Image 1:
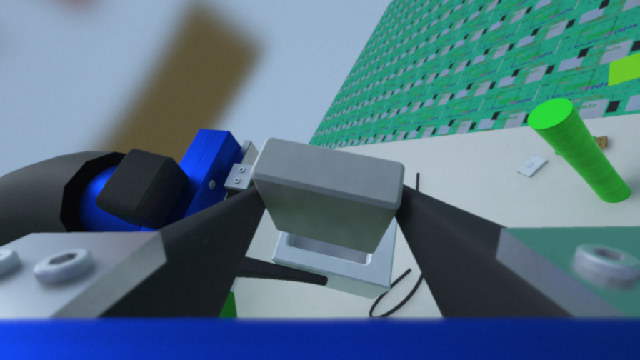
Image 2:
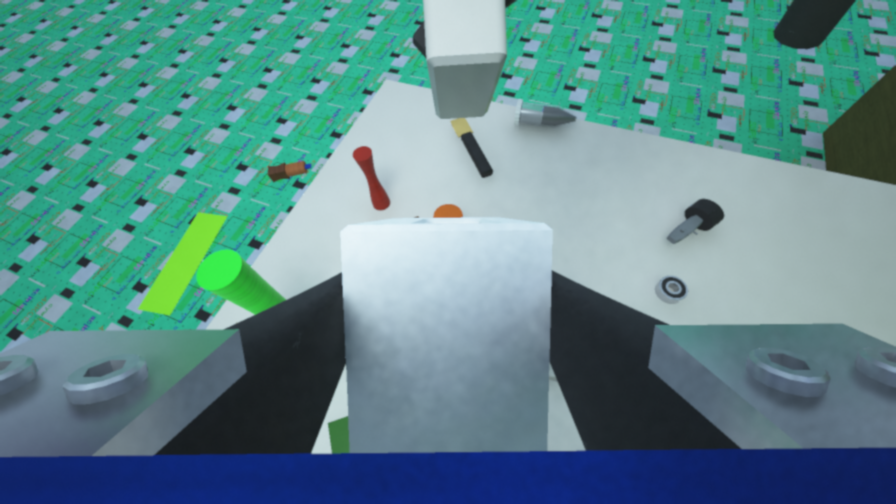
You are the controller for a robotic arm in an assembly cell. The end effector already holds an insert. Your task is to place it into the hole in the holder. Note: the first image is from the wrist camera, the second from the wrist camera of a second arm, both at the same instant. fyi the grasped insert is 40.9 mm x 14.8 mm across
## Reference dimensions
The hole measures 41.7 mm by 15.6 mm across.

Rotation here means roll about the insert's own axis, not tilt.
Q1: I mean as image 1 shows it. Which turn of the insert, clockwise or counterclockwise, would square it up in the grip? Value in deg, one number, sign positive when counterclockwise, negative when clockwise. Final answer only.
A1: 15
